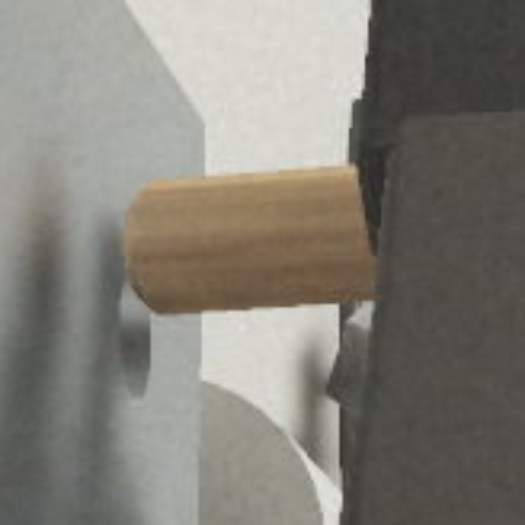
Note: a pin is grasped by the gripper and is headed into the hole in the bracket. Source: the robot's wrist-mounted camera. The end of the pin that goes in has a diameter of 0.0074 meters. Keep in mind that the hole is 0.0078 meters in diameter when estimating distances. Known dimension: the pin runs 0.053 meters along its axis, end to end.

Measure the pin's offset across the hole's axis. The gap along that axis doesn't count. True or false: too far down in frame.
False
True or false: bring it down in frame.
True
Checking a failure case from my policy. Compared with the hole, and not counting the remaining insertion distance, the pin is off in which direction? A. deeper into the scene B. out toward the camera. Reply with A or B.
B
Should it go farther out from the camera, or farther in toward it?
Farther out from the camera, 5 mm.
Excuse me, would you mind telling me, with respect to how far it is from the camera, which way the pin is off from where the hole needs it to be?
Too near the camera
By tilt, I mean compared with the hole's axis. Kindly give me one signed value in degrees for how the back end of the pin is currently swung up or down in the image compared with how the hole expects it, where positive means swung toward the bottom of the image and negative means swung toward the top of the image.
-2°
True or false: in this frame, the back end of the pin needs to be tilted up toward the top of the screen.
False
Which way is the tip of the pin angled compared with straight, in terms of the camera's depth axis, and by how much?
Away from the camera, 9°
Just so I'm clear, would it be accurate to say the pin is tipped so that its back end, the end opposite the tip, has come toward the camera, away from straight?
Yes
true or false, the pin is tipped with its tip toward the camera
false
